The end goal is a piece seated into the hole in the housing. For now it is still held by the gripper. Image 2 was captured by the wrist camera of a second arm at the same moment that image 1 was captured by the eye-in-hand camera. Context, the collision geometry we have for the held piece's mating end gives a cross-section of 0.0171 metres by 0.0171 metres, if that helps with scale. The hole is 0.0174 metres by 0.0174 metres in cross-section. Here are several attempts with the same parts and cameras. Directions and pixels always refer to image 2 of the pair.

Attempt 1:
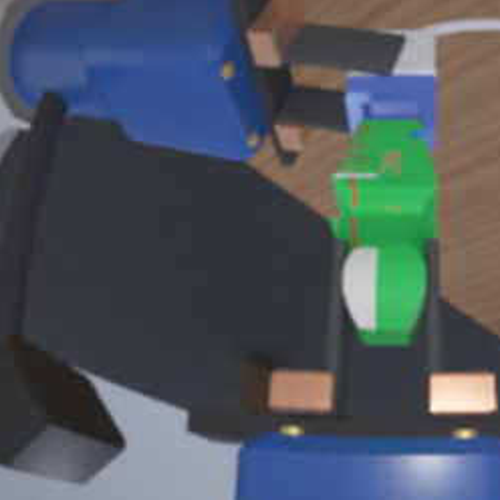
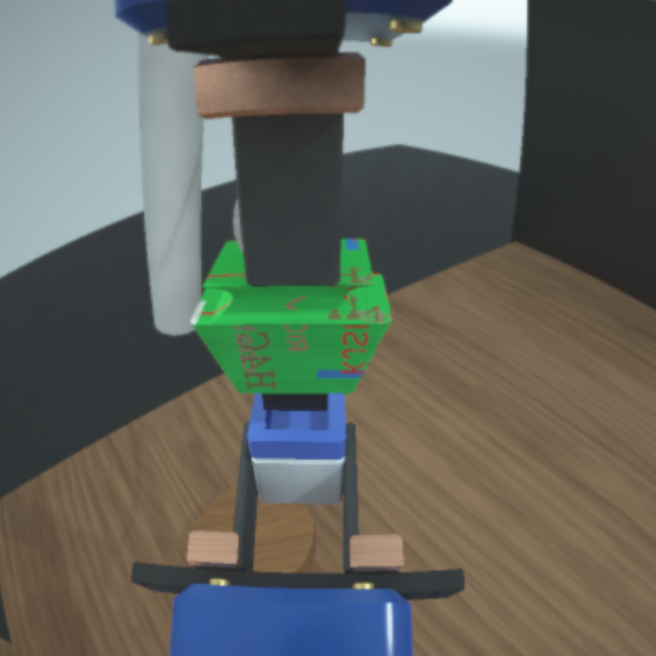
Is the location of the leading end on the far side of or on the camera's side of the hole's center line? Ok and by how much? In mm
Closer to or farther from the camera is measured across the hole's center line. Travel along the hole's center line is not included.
0.0 mm

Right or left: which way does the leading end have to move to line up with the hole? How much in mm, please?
0.0 mm

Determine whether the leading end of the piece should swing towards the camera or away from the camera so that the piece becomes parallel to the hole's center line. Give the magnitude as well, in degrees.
0°

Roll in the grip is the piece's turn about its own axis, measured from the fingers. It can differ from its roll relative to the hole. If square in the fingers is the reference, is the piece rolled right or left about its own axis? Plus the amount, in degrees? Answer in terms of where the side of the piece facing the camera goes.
0°

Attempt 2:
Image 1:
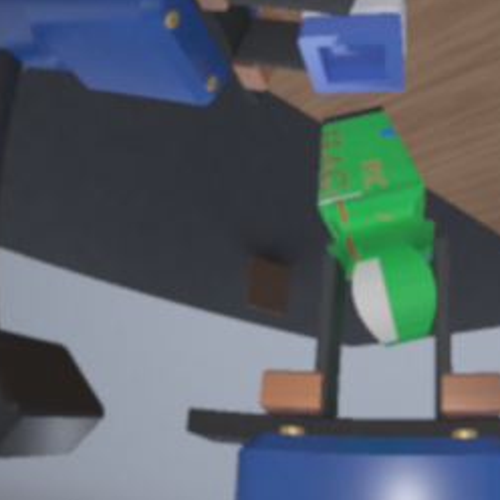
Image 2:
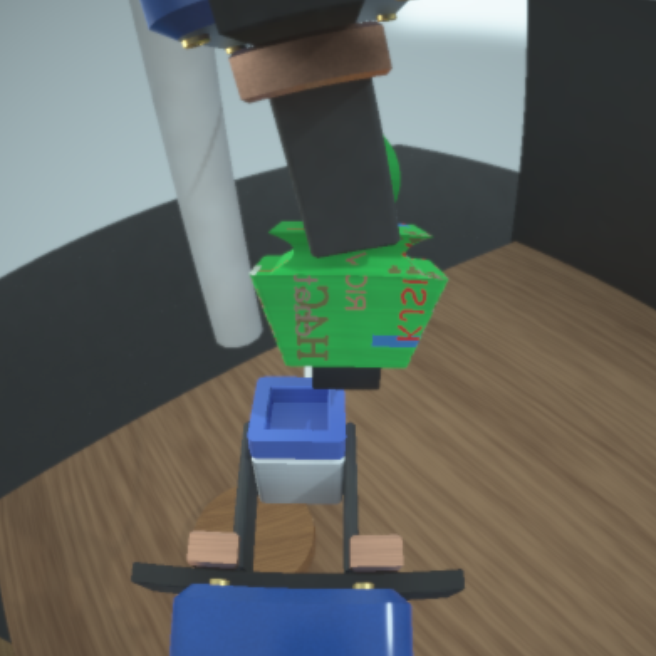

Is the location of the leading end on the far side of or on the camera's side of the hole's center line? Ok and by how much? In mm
0.9 mm to the camera's side

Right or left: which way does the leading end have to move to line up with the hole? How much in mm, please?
13.1 mm left

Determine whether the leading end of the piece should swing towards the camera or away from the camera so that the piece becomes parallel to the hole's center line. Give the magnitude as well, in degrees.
14° away

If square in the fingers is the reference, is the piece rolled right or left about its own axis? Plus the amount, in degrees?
0°
